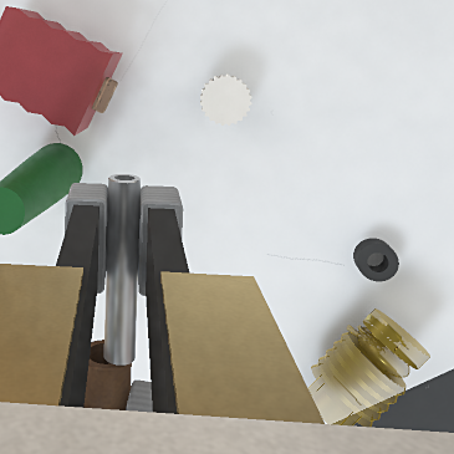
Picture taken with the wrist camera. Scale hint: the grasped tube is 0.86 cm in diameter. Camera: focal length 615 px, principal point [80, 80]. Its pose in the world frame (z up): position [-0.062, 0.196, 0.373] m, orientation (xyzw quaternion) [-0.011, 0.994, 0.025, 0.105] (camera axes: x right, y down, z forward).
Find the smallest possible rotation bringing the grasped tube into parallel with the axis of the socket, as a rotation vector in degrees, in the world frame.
[-2, 0, 1]

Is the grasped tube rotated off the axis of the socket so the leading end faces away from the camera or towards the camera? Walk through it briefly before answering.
Leading end at [119, 356]
50 mm back along its center line: [124, 177]
If it were straight, that would be at [120, 179]
The difference has a component of 1.7 px away from the camera
At about 1.11 px/mm, that's 1.7 / 1.11 = 1.5 mm
Its rear end leans asin(1.5 / 50) = 2° that way, so its leading end points towards the camera
So: Towards

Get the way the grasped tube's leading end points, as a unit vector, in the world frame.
[0.02, 1.00, -0.05]

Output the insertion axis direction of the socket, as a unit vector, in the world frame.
[0.00, 1.00, -0.08]

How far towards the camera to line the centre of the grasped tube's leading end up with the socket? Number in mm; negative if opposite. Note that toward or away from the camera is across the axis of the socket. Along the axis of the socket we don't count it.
-1.8

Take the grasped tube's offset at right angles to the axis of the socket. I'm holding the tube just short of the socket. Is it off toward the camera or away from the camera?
It's off toward the camera.

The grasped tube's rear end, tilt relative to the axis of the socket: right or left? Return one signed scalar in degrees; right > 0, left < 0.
+1

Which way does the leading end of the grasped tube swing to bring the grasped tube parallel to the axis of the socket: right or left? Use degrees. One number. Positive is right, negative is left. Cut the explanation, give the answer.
+1

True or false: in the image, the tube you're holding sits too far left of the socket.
False

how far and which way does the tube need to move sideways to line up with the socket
3.9 mm left

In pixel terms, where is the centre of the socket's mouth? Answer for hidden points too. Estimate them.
[105, 353]

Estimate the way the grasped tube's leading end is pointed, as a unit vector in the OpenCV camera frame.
[-0.02, 0.99, 0.10]

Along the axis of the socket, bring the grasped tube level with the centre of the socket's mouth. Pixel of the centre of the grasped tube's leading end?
[119, 357]
